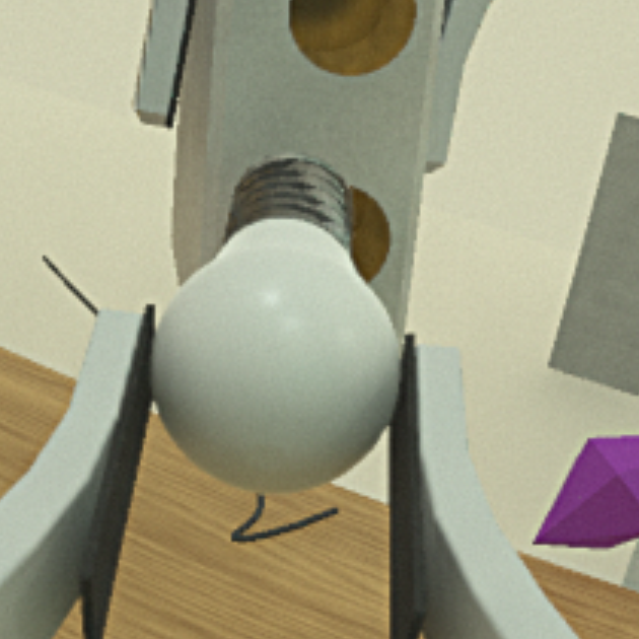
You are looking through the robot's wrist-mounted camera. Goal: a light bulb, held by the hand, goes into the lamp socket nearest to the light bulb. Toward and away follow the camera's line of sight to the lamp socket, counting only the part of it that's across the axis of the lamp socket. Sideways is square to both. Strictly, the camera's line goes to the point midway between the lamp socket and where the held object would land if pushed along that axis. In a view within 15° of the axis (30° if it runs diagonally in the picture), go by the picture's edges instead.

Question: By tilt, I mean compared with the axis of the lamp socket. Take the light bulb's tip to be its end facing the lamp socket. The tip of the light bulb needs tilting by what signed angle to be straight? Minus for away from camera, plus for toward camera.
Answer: -7.1°
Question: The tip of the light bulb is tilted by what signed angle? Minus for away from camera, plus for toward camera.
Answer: +7.1°
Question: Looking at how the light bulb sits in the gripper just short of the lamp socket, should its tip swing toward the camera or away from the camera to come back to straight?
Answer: Its tip should swing 7.1° away from the camera.
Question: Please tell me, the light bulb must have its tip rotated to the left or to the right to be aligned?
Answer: To the left.
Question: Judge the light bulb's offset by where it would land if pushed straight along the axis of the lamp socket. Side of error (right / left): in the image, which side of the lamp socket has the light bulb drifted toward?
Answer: Left
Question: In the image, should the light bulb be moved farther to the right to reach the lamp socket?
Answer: Yes
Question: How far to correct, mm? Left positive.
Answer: -2.1 mm
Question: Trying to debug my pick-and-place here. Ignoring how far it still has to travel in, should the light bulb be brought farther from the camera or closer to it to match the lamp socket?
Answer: Farther
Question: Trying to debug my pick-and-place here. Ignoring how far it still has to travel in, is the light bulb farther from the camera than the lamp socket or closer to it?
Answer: Closer
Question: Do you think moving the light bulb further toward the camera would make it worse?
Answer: Yes
